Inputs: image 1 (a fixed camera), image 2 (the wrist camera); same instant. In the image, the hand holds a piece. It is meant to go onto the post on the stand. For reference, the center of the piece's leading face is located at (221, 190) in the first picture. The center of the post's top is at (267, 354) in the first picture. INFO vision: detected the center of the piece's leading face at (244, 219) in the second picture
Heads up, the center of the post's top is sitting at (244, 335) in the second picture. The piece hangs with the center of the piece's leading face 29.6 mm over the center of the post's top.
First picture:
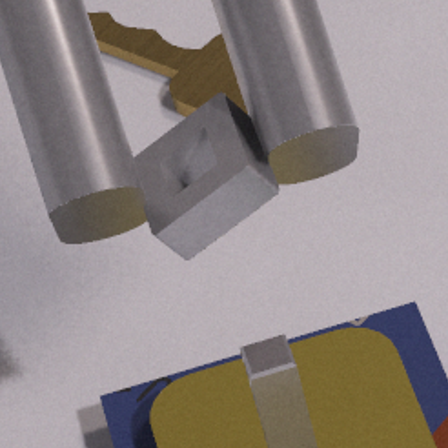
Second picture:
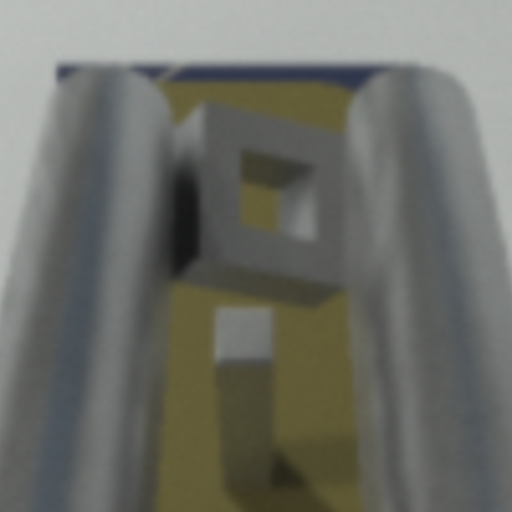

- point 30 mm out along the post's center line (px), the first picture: (223, 191)
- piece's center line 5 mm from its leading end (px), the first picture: (194, 168)
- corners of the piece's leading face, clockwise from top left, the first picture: (162, 187), (254, 118), (282, 193), (187, 264)
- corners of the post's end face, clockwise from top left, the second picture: (219, 312), (270, 312), (270, 359), (219, 359)
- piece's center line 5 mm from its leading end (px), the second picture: (270, 199)
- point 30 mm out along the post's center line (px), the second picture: (242, 210)
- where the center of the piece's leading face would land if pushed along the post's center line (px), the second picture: (246, 341)
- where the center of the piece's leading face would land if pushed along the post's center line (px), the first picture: (264, 351)

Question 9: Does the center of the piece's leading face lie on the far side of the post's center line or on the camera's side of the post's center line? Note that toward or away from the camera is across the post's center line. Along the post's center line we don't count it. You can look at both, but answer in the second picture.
camera's side

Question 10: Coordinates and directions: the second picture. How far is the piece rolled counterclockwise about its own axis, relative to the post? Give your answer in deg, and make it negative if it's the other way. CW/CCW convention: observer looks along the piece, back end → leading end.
0

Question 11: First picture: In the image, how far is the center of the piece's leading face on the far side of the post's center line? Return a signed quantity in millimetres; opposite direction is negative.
0.7

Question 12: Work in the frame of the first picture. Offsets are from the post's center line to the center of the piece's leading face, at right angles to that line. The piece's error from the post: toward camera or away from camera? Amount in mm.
Away from camera, 0.7 mm.
